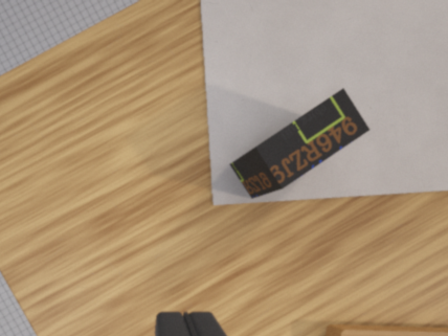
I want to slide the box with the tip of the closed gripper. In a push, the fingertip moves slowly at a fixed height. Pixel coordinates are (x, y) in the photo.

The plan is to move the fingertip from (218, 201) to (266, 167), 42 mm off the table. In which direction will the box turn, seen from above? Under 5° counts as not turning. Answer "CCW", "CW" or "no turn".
no turn

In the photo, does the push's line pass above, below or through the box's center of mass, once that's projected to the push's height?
Through it

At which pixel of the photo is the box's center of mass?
(293, 148)

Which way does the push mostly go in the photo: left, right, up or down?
right
